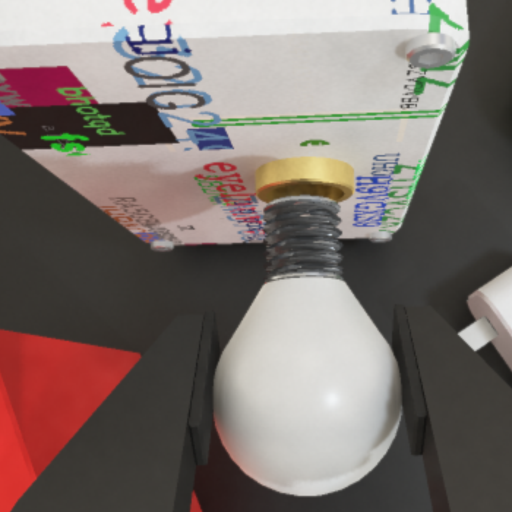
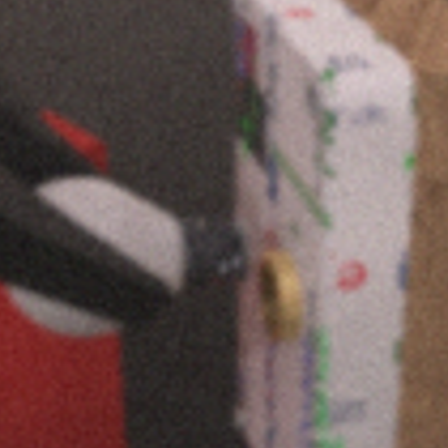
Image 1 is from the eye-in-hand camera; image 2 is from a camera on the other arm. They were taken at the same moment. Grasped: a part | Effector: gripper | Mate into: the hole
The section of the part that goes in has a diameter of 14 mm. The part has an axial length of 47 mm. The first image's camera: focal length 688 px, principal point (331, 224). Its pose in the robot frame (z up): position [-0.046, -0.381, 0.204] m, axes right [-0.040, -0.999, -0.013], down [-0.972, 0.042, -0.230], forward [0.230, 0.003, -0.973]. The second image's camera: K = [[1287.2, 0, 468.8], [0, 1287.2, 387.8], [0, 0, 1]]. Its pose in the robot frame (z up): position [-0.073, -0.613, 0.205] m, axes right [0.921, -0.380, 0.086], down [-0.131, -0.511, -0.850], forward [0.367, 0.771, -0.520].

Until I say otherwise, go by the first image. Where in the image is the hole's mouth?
(305, 195)

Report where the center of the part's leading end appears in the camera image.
(301, 206)

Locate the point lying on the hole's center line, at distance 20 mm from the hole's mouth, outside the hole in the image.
(308, 297)

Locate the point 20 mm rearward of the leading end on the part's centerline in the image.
(305, 320)

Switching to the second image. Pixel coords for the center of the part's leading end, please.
(243, 248)

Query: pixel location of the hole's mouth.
(269, 297)

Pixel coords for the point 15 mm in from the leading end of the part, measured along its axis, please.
(169, 253)

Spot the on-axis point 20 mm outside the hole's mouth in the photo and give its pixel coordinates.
(174, 308)

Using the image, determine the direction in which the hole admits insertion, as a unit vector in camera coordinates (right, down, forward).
[0.92, -0.13, 0.37]

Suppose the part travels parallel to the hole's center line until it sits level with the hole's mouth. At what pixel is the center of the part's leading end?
(269, 246)

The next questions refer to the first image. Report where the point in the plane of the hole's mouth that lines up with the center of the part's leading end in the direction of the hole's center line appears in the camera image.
(300, 176)

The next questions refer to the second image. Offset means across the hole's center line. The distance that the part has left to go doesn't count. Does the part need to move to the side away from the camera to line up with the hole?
Yes

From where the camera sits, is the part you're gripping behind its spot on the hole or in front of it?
In front

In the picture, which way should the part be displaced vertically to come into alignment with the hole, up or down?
Down

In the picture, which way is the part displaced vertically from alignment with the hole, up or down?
Up

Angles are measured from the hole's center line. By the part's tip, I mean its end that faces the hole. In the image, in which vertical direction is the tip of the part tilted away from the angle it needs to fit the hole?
Down

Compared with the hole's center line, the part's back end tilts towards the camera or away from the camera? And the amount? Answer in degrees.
1° towards

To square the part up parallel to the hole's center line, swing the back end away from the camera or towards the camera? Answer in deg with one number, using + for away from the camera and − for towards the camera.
1

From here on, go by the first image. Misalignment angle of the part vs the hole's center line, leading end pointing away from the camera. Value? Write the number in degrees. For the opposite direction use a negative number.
2

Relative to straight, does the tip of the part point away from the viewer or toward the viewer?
away
